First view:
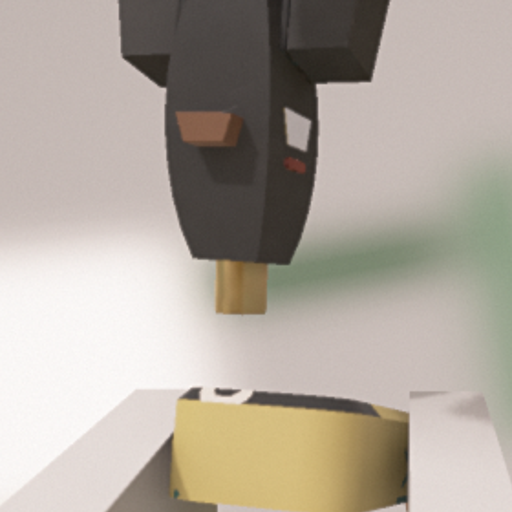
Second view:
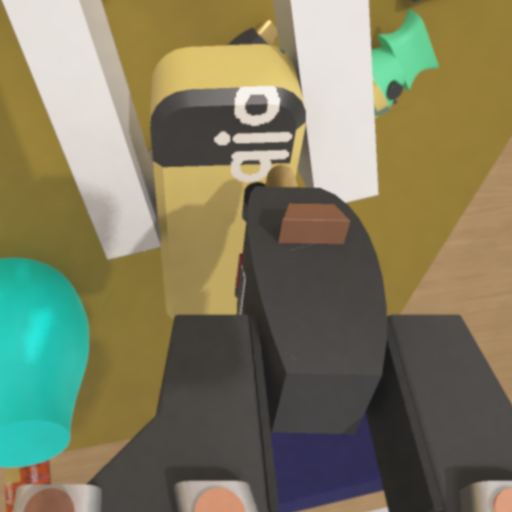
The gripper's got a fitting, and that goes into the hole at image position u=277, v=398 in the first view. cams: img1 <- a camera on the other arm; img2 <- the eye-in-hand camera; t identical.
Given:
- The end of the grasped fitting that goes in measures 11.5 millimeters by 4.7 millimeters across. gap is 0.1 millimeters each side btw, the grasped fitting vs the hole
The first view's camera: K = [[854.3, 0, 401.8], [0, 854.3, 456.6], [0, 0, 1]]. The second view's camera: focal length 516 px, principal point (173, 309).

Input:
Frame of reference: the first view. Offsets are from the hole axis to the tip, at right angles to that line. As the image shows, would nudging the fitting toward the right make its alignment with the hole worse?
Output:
No
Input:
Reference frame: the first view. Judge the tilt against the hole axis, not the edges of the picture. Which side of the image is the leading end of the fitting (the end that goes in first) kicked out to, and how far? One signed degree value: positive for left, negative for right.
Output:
-3°
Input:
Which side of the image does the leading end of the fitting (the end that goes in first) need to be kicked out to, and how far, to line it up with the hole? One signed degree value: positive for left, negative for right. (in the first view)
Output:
3°
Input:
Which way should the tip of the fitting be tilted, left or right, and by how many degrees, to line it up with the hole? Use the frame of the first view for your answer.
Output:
Left, 3 degrees
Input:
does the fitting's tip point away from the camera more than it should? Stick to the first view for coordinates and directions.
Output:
yes
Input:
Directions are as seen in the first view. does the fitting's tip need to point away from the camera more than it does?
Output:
no
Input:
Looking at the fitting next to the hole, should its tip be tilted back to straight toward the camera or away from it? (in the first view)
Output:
Its tip should be tilted back toward the camera.
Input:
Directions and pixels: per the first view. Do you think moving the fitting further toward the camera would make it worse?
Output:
Yes
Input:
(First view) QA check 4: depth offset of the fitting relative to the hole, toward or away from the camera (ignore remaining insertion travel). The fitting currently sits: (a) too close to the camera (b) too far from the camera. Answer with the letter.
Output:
a
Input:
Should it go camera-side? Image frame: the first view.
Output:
No.
